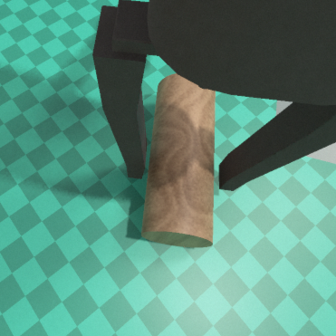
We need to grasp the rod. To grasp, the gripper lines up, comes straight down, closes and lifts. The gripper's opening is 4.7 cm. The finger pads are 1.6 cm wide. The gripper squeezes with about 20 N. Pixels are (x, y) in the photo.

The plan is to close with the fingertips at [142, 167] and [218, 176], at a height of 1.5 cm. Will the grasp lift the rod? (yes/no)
yes
